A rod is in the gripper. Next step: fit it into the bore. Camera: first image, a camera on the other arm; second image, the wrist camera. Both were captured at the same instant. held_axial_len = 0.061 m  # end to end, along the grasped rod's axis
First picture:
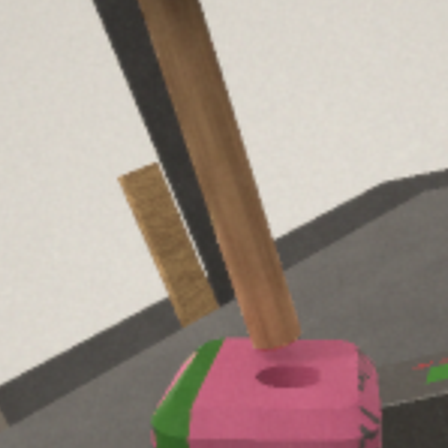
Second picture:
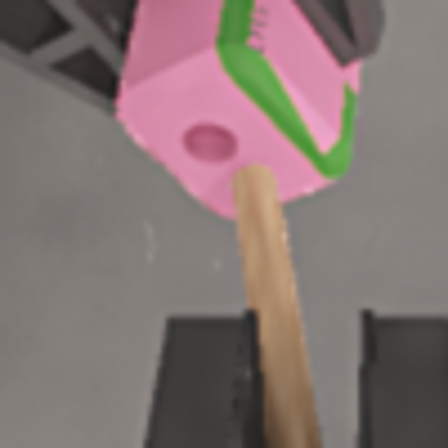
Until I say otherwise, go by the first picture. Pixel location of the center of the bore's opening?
(289, 376)
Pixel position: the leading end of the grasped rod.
(278, 341)
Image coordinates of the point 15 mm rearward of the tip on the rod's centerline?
(224, 173)
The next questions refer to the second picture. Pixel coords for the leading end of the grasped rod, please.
(253, 181)
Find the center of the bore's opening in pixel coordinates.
(210, 143)
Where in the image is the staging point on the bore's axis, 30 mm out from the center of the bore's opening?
(167, 396)
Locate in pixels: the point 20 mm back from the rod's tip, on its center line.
(273, 310)
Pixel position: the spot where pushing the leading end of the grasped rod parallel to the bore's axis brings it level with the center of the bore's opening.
(254, 172)
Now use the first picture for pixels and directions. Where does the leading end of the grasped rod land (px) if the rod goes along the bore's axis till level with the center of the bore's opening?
(278, 354)
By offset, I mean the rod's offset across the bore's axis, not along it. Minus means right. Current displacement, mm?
0.9 mm
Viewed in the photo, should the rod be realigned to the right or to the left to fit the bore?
Right
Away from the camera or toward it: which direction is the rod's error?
Away from the camera.
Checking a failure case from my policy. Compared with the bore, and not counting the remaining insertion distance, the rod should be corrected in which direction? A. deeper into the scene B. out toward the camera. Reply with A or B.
B
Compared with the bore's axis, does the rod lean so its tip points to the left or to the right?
right
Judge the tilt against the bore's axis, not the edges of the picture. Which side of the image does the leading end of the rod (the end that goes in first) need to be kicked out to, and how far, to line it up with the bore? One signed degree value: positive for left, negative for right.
16°
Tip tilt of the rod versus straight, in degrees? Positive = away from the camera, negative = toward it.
+2°
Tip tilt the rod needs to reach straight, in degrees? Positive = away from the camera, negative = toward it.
-2°
